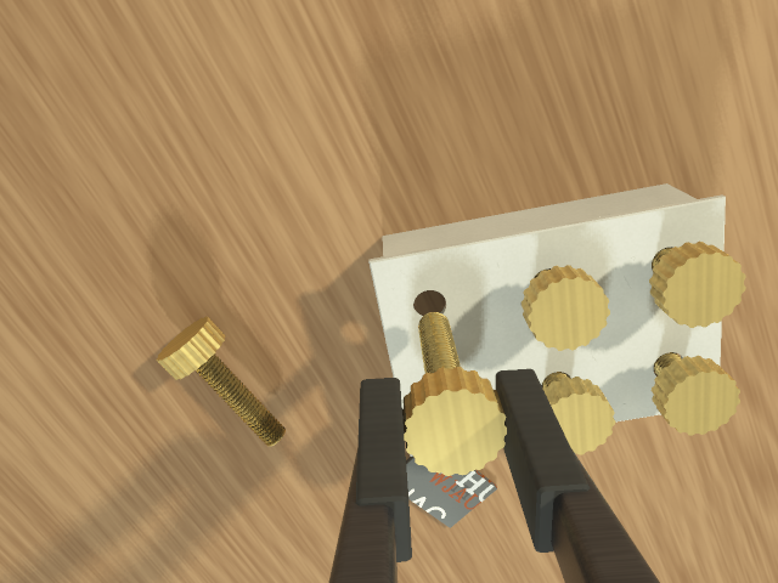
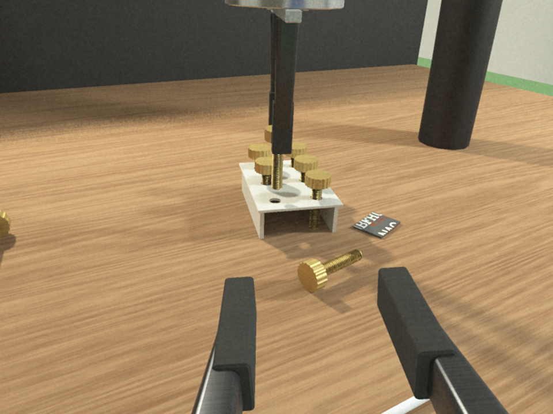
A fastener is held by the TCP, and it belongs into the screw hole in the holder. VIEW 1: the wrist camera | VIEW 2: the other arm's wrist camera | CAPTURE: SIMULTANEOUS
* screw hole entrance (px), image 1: [429, 305]
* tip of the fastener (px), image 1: [433, 325]
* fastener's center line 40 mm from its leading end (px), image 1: [453, 420]
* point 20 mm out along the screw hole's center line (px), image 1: [437, 340]
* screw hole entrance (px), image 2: [275, 200]
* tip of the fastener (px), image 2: [276, 187]
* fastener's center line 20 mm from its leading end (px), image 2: [277, 161]
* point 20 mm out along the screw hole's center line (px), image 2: [276, 175]
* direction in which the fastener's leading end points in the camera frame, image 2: [-0.03, 0.89, 0.46]
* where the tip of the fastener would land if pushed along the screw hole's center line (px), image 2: [276, 200]
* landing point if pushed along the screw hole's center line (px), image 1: [430, 308]
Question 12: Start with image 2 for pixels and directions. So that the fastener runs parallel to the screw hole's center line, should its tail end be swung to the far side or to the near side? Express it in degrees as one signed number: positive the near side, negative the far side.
0
